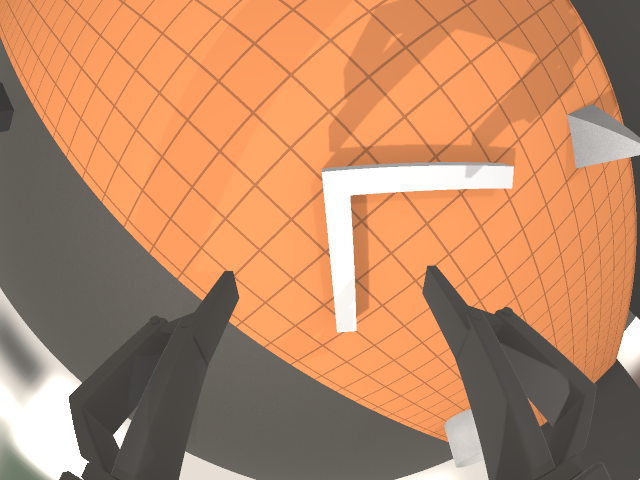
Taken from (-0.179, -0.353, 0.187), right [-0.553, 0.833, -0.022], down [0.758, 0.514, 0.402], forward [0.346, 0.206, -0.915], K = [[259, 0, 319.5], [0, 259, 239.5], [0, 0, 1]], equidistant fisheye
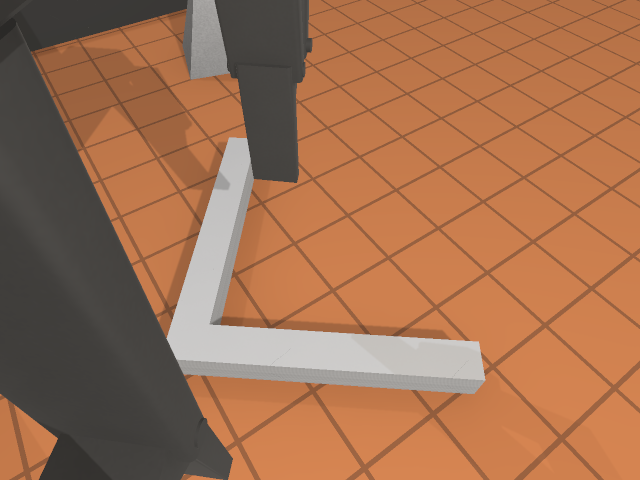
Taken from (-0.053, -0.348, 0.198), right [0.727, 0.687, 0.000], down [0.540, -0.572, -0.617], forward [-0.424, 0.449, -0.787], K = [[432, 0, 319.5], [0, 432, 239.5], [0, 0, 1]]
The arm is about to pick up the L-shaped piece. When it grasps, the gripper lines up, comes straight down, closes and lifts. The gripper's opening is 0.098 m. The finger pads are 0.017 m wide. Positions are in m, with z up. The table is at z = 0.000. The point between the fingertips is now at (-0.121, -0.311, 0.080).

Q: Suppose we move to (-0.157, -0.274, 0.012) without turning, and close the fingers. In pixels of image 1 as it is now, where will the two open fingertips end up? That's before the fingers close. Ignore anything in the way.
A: (331, 222) and (456, 220)

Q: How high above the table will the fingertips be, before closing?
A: 0.012 m

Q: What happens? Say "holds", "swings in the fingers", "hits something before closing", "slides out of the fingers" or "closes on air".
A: hits something before closing
